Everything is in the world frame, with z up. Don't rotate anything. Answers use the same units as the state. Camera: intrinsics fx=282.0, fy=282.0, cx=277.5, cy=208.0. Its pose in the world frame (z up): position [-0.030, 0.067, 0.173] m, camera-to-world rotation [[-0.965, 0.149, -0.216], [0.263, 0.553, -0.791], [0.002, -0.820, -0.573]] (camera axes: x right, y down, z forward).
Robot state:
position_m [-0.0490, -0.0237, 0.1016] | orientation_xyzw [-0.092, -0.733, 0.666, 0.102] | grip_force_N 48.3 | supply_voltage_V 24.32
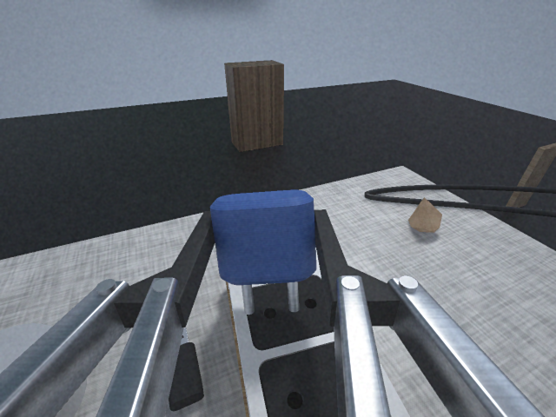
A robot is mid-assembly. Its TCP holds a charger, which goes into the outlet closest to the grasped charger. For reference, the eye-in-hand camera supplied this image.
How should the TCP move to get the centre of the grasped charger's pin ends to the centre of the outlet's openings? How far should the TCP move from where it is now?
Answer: [-0.0092, -0.0023, -0.0041]
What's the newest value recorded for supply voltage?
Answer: 24.32 V
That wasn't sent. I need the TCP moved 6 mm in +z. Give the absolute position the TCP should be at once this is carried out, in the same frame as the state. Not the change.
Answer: [-0.0490, -0.0237, 0.1076]
